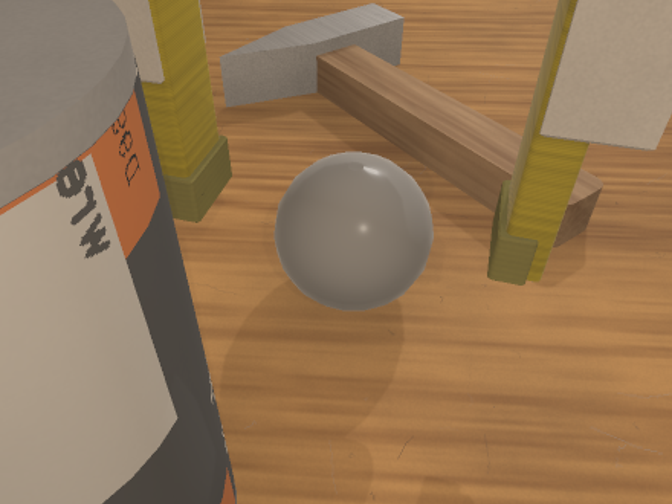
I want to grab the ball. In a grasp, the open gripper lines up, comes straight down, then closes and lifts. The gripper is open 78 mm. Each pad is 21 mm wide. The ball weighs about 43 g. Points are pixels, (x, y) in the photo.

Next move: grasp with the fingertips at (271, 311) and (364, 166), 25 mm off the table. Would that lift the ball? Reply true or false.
true
